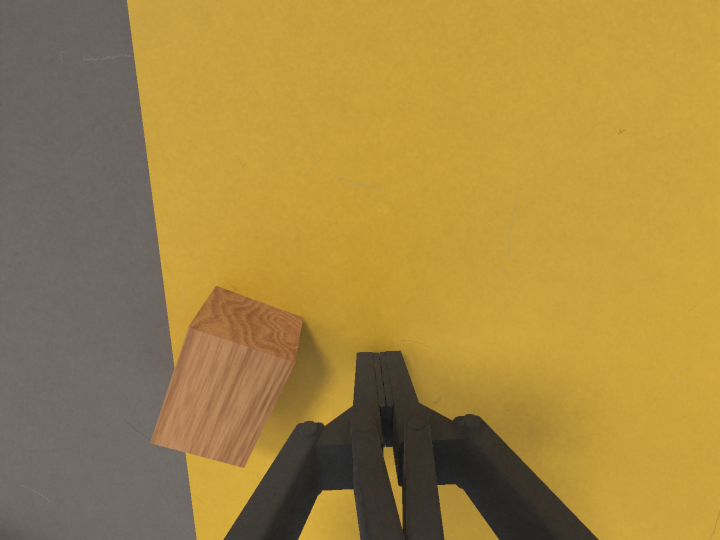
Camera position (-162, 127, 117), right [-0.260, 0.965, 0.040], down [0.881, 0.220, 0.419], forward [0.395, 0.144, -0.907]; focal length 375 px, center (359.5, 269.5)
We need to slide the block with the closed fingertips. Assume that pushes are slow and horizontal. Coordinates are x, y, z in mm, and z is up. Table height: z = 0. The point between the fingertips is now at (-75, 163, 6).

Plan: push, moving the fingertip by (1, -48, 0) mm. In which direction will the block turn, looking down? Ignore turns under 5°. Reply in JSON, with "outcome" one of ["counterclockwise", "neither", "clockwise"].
{"outcome": "counterclockwise"}

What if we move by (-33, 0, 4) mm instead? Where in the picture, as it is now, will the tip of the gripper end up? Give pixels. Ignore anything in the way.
(408, 301)

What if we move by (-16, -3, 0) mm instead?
(383, 335)
